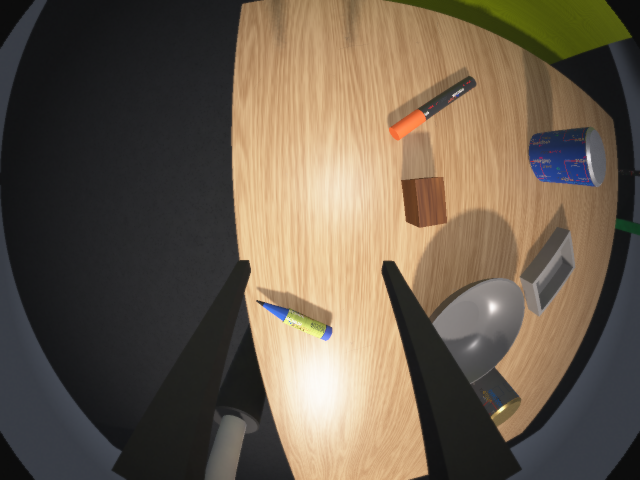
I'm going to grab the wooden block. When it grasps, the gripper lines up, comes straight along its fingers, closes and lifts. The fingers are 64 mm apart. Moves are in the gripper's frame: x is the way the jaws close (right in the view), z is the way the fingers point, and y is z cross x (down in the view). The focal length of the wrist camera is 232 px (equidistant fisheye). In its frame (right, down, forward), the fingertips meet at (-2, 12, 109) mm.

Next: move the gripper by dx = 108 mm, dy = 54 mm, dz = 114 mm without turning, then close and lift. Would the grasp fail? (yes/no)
yes
